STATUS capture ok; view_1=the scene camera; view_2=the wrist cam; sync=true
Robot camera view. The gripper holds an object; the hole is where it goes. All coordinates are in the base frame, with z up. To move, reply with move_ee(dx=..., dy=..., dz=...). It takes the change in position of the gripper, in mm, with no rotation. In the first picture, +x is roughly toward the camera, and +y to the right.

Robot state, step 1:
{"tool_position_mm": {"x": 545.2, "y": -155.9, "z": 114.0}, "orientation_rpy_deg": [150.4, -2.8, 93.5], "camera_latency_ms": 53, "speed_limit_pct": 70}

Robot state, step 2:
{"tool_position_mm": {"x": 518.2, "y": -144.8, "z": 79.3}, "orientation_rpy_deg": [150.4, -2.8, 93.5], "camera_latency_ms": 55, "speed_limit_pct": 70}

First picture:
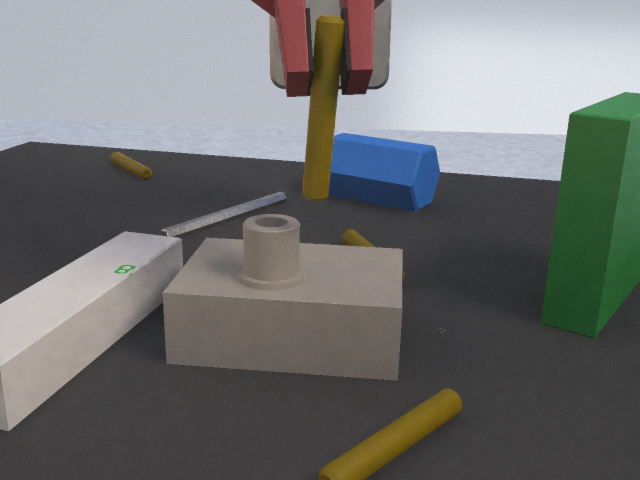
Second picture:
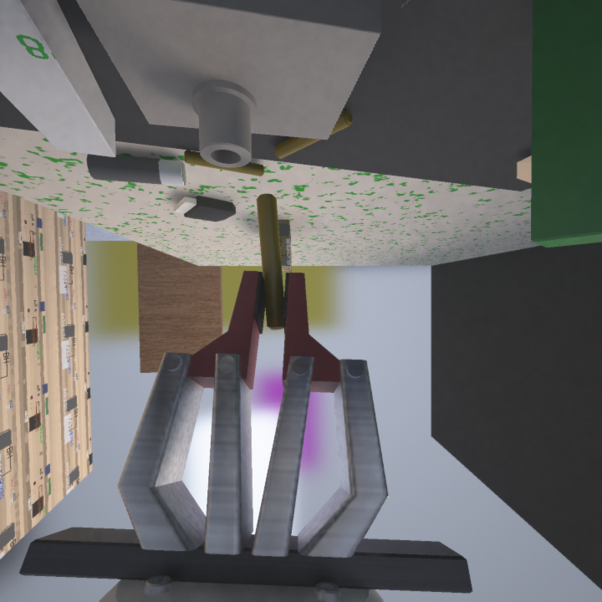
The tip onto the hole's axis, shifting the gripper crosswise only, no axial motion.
move_ee(dx=-7.7, dy=-12.1, dz=0.0)

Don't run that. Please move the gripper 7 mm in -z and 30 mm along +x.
move_ee(dx=30.0, dy=0.0, dz=-7.0)
